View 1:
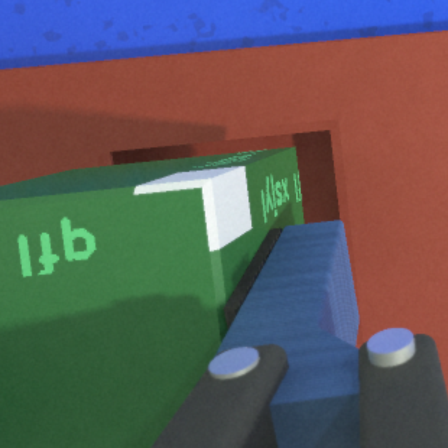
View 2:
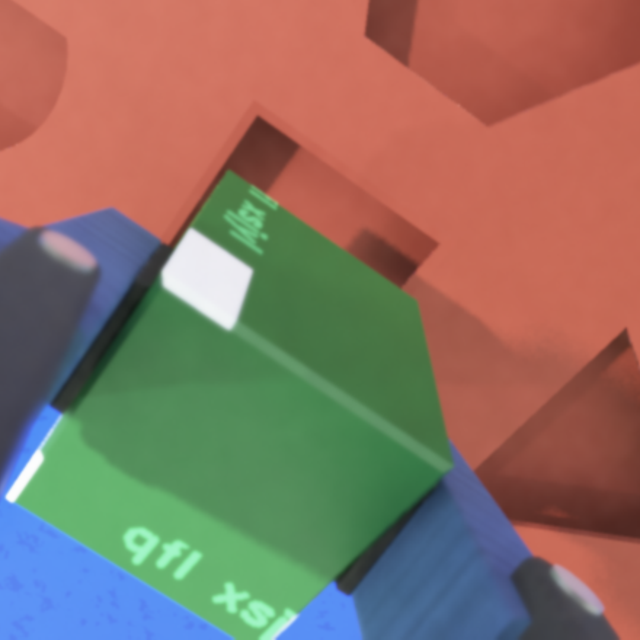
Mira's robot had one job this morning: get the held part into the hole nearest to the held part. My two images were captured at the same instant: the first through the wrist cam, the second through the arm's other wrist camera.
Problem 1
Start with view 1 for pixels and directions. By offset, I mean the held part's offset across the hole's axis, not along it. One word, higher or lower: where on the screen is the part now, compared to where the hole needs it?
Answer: higher
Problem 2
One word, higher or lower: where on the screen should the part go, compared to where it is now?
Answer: lower
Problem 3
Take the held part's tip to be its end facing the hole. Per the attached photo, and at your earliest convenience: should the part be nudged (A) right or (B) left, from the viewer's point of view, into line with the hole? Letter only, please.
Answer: B
